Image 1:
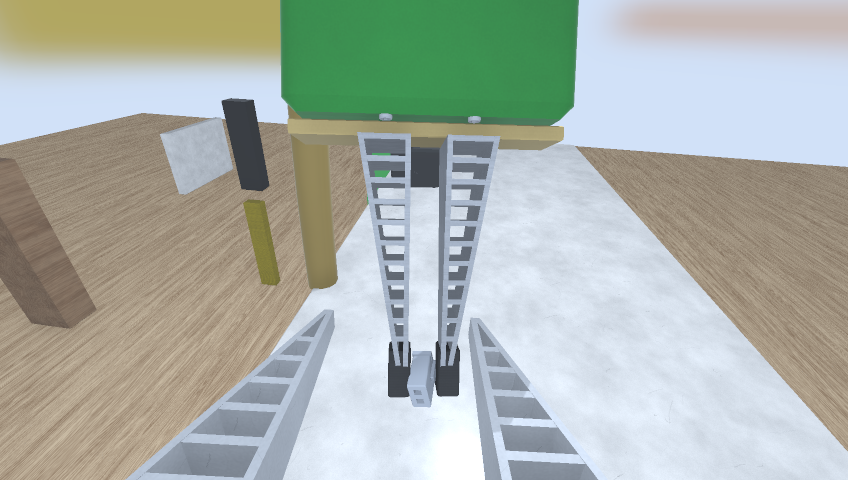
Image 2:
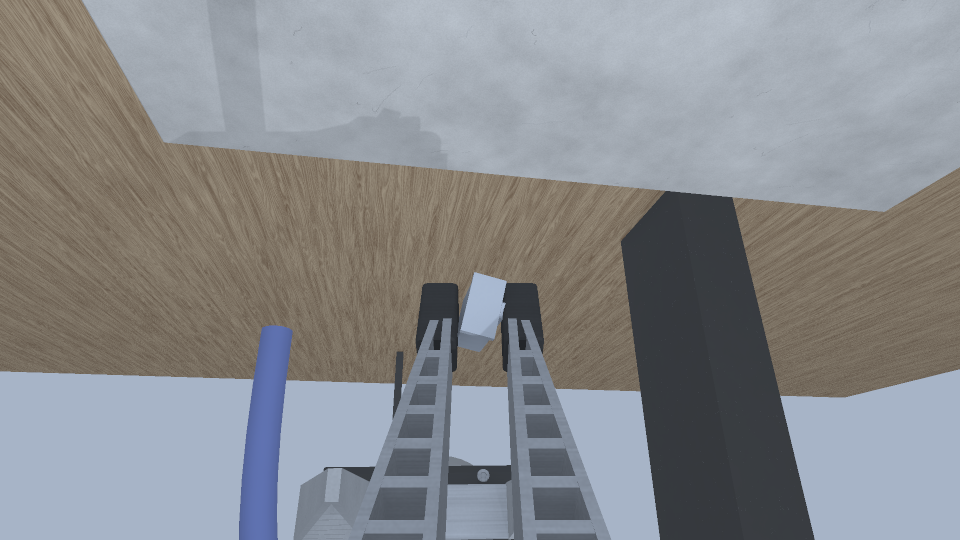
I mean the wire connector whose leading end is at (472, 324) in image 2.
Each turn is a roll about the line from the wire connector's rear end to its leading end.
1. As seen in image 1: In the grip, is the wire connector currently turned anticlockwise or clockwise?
anticlockwise

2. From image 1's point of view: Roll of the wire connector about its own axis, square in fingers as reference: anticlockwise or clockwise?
anticlockwise

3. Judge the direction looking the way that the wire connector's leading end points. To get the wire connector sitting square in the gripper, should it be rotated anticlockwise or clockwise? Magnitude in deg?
anticlockwise, 12°

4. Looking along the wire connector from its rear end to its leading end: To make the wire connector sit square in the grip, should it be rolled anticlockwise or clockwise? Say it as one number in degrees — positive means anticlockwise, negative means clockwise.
12
